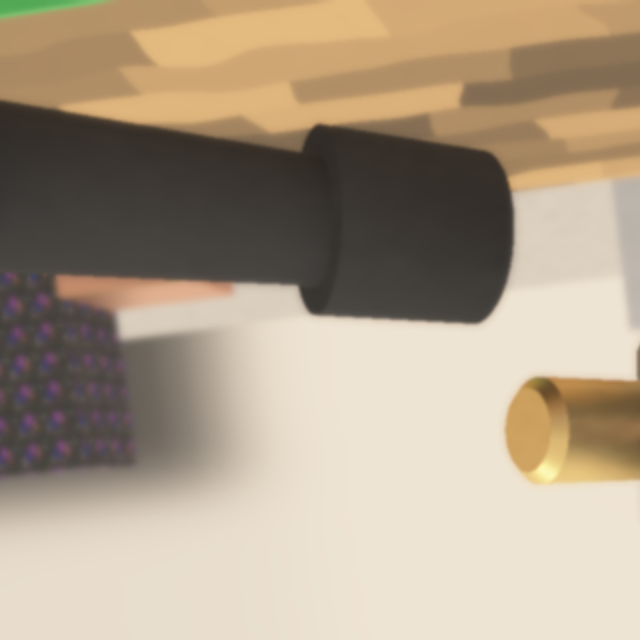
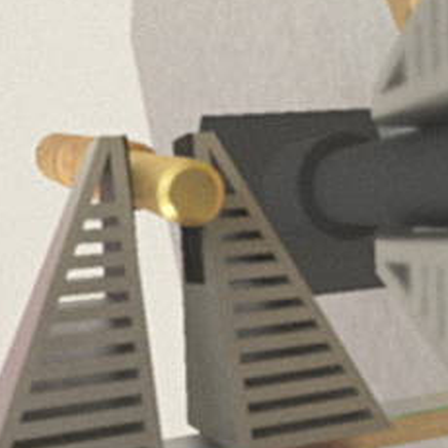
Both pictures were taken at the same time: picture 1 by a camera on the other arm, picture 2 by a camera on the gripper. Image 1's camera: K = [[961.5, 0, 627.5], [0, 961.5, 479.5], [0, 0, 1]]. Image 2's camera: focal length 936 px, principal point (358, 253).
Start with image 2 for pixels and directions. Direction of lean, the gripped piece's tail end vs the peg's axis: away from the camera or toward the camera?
Toward
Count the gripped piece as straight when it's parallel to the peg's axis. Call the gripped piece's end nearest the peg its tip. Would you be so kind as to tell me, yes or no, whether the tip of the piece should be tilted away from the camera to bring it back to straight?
No
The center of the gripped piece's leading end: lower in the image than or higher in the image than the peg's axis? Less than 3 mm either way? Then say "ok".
Higher
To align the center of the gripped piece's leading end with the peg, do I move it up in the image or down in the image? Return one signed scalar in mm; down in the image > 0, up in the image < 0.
4.2
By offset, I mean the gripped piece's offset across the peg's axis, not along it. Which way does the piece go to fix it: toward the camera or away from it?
Toward the camera, 16.5 mm.
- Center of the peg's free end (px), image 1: (526, 430)
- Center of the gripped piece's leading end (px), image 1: (479, 239)
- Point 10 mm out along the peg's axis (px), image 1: (427, 430)
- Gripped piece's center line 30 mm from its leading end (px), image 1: (95, 198)
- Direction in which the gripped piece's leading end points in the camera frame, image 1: [0.84, -0.04, 0.54]
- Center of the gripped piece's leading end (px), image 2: (309, 190)
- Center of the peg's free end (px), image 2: (193, 193)
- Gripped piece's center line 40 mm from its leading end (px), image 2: (438, 177)
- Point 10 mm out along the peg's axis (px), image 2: (212, 198)
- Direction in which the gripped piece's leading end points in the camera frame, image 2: [-0.42, -0.02, 0.91]
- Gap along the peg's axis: 4.3 mm
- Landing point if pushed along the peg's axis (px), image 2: (298, 188)
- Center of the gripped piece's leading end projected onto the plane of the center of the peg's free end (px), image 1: (519, 245)
